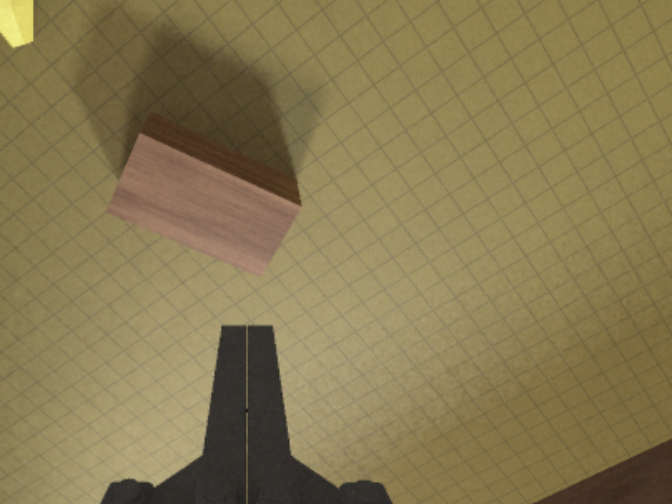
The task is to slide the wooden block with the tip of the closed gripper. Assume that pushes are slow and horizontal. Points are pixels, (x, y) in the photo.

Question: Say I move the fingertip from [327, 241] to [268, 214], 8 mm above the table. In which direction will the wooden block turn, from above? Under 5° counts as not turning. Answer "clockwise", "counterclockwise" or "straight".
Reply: straight
